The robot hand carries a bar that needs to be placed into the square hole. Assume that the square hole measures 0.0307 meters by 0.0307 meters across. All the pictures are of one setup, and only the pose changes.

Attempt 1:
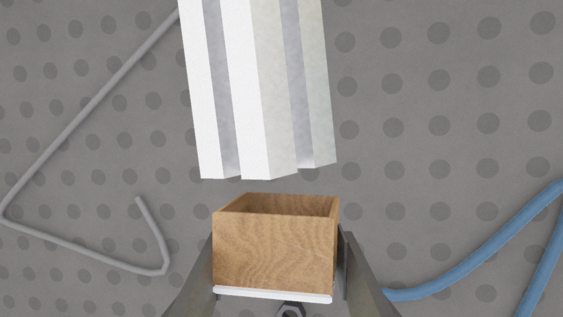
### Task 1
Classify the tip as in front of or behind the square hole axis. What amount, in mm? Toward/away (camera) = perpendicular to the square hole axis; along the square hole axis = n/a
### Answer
behind, 0.2 mm
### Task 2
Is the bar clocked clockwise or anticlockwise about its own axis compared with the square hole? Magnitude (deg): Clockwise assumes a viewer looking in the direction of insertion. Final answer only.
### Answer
clockwise, 32.6°
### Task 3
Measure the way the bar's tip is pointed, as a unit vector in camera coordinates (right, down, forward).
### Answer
[0.11, 0.99, 0.09]
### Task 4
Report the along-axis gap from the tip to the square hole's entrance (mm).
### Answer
10.2 mm

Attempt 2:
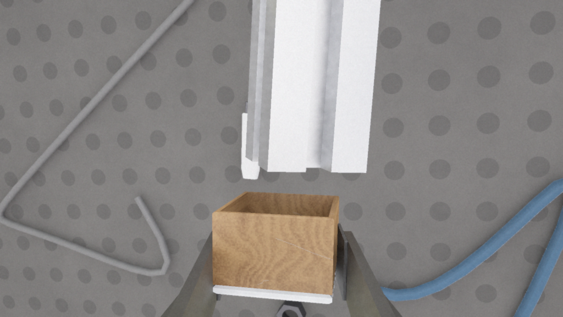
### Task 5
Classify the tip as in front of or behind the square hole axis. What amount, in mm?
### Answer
behind, 3.4 mm
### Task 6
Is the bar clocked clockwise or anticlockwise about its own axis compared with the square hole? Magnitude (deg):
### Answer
anticlockwise, 26.8°
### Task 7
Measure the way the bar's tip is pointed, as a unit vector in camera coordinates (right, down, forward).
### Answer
[-0.06, 0.99, 0.12]
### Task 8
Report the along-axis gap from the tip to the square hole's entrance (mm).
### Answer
11.9 mm
